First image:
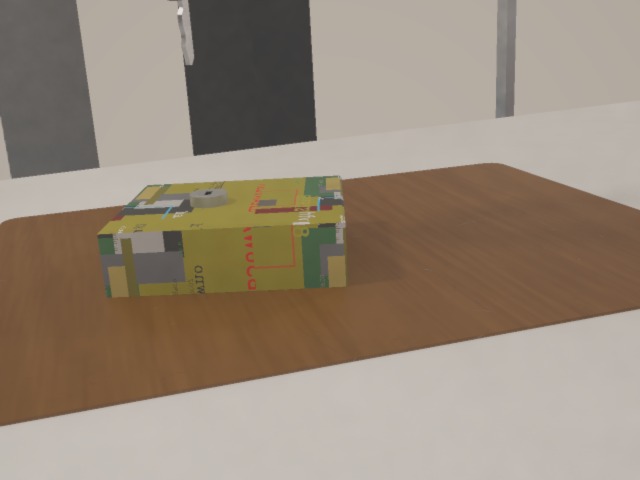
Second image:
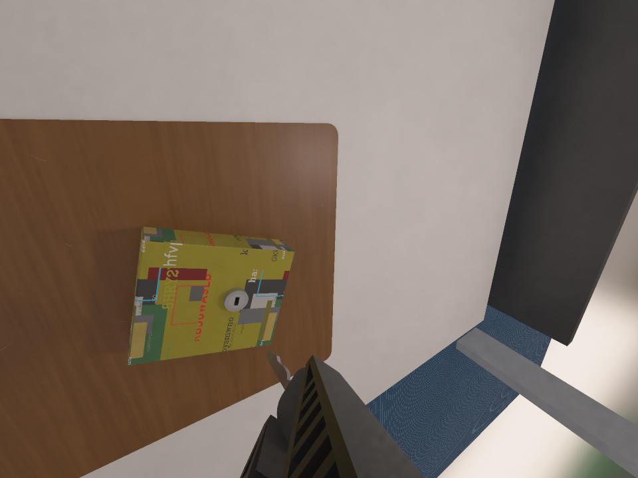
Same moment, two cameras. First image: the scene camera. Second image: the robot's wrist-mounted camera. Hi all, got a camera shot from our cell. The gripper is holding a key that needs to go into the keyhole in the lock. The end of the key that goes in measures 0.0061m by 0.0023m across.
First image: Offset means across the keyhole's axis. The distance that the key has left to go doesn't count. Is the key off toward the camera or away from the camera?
toward the camera
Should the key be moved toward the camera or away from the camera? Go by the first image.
away from the camera
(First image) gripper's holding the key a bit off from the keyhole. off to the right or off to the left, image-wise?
to the left
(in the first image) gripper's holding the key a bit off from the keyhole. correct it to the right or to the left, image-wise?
to the right
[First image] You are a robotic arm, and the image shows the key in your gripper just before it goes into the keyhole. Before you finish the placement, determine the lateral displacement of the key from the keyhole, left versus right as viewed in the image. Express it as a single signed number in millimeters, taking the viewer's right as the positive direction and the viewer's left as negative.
-2.9 mm
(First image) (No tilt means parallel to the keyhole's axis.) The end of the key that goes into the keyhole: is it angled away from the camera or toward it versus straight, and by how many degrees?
Away from the camera, 3°
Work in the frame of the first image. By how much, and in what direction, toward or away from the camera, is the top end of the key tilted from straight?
3° toward the camera
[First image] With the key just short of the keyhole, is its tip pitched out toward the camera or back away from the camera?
Back away from the camera
